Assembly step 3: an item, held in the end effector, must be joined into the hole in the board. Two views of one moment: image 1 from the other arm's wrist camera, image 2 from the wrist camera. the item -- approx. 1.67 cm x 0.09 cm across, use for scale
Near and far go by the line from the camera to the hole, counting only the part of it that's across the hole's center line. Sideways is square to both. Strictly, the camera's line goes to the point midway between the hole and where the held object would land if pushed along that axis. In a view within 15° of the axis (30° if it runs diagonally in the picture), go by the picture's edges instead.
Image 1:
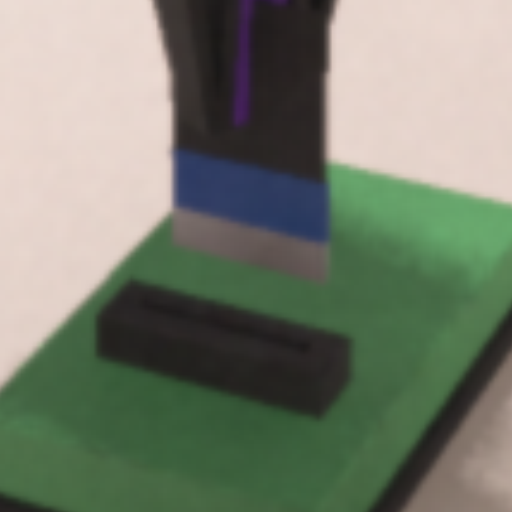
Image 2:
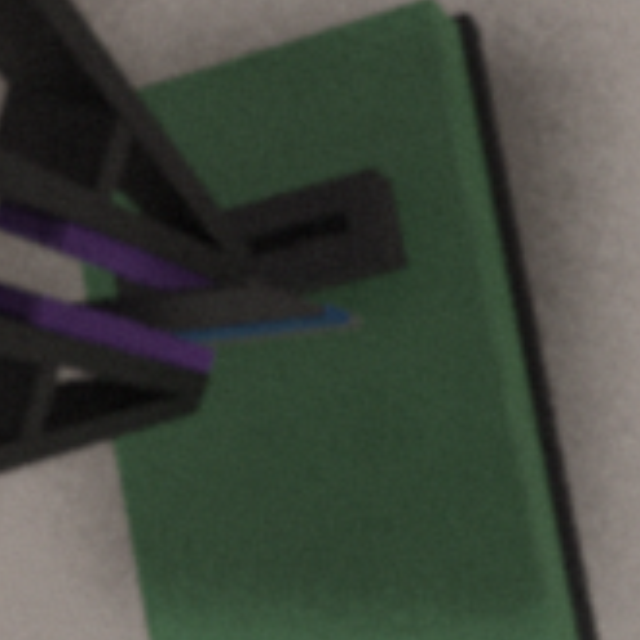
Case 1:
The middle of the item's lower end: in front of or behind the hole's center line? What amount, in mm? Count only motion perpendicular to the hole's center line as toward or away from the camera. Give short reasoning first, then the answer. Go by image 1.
Image 1: leading end at [249, 262], hole at [222, 322]
Image 2: leading end at [257, 335], hole at [242, 248]
Let g be the gap along the axis, d the offset away from image 1's camera, and s the offset to the right in image 1
s ≈ 2.4 mm
In image 1 it looks 5.7 mm out along the axis: 0.85 g + 0.53 d = 5.7
In image 2 it looks -3.6 mm out along the axis: 0.44 g - 0.79 d + 0.43 s = -3.6
Solving: g = 2.3 mm, d = 7.1 mm
Answer: behind, 7.1 mm
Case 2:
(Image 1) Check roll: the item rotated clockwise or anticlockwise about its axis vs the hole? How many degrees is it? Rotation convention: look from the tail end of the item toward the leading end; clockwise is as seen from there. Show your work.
Across its leading end, its midline runs from [174, 242] to [326, 282]
Matched to the hole, that would run from [169, 246] to [331, 278]
So it's rolled about 7° clockwise
Answer: clockwise, 7°
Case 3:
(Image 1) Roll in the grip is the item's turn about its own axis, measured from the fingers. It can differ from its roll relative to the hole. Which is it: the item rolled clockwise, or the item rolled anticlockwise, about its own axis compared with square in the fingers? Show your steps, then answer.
Across its leading end, its midline runs from [174, 242] to [326, 282]
Square in the fingers, that would run from [199, 231] to [301, 294]
So it's rolled about 24° anticlockwise
Answer: anticlockwise
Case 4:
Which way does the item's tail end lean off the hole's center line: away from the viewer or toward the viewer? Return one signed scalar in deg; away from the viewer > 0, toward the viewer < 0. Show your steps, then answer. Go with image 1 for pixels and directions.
Leading end at [249, 262]
10 mm back along its center line: [248, 164]
If it were straight, that would be at [251, 168]
The difference has a component of 4.9 px away from the viewer
At about 5.23 px/mm, that's 4.9 / 5.23 = 0.9 mm
Its tail end leans asin(0.9 / 10) = 5° that way, so its leading end points toward the viewer
Answer: 5
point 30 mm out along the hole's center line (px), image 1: [228, 29]
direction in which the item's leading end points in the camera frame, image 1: [0.03, 0.94, 0.35]
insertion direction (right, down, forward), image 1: [0.01, 0.90, 0.44]
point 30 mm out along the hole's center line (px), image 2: [43, 154]
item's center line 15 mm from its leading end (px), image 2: [185, 317]
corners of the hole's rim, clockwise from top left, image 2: [141, 266], [344, 210], [348, 230], [145, 286]
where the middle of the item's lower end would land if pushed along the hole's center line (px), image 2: [268, 339]
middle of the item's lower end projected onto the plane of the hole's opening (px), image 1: [248, 283]
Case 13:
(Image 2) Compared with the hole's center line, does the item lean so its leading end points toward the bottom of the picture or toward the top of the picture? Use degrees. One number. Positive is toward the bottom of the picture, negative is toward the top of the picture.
-1
